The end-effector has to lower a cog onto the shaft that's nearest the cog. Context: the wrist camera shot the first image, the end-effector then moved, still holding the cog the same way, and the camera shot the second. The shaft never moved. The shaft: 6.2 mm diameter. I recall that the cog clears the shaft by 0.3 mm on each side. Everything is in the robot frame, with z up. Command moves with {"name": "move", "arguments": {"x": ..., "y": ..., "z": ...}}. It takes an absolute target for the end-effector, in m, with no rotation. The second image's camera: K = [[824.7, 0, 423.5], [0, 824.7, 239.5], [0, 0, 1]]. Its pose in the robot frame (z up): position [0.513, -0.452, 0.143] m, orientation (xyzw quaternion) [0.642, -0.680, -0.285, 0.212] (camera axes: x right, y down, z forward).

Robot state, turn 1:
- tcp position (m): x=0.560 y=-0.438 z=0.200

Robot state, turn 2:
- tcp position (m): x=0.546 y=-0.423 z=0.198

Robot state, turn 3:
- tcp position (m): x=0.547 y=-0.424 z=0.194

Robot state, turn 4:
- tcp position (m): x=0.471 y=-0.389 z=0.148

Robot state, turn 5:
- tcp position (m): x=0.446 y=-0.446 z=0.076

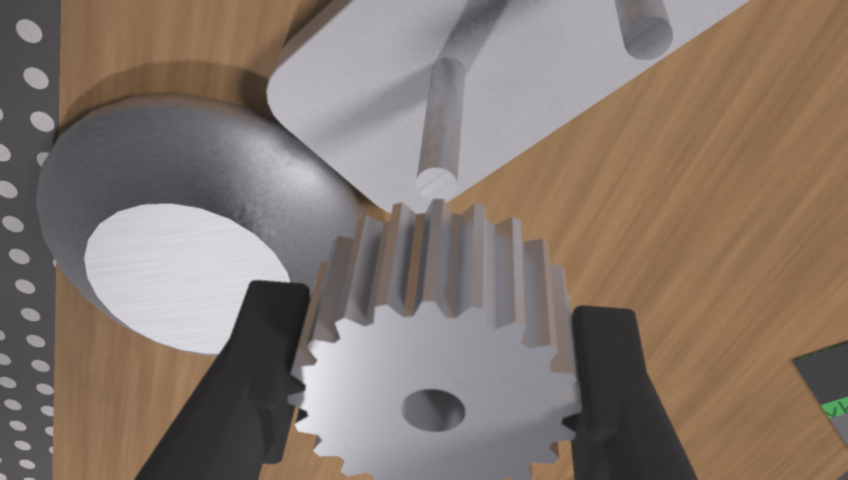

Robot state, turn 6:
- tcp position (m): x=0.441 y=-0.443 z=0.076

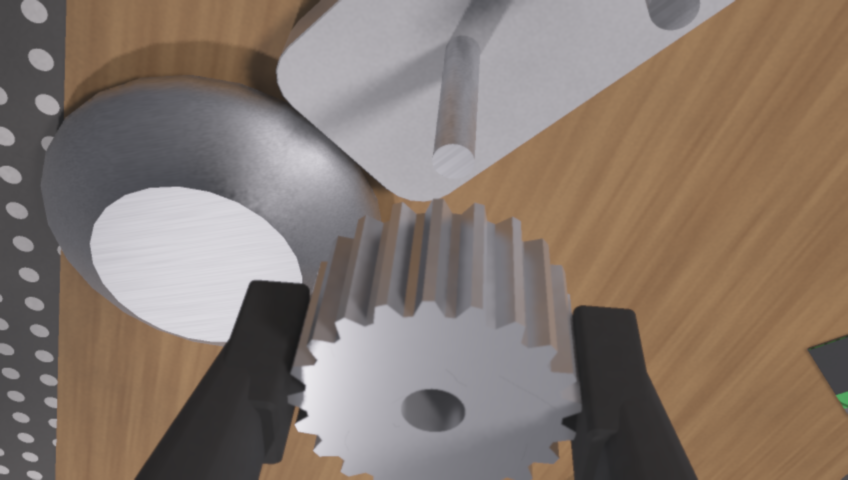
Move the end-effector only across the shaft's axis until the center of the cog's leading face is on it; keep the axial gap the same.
{"name": "move", "arguments": {"x": 0.441, "y": -0.443, "z": 0.076}}
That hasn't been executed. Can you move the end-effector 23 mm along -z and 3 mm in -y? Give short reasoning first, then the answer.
Now at x=0.441 y=-0.443 z=0.076
Move by x=0.000 y=-0.003 z=-0.023
x: 0.441 + 0.000 = 0.441
y: -0.443 - 0.003 = -0.446
z: 0.076 - 0.023 = 0.053
Answer: {"name": "move", "arguments": {"x": 0.441, "y": -0.446, "z": 0.053}}
